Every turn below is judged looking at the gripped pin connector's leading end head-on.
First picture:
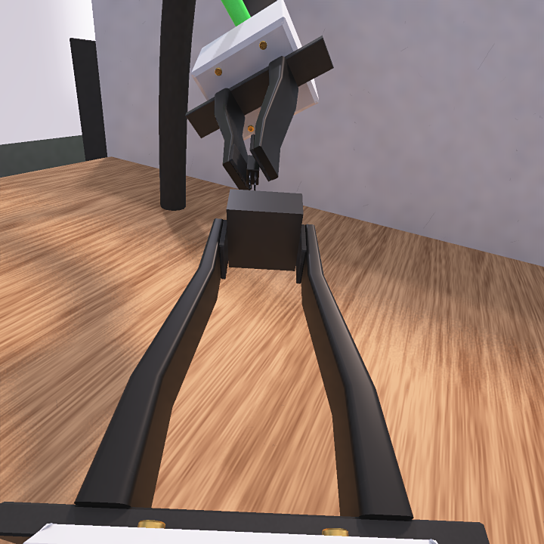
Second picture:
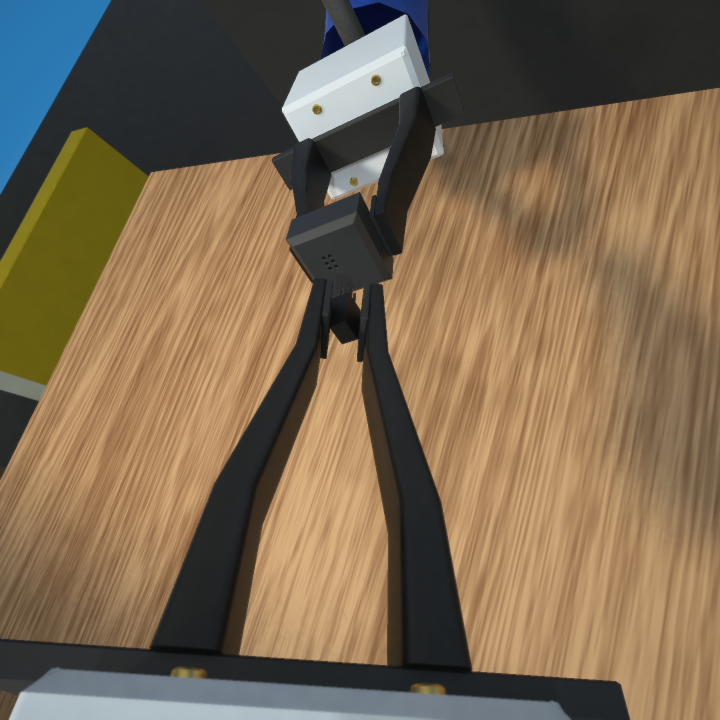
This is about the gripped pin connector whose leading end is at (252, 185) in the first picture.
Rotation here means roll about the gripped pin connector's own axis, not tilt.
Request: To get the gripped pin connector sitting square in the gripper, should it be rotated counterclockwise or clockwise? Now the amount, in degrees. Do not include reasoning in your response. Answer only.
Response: counterclockwise, 32°

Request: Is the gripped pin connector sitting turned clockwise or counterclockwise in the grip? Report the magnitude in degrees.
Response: clockwise, 32°
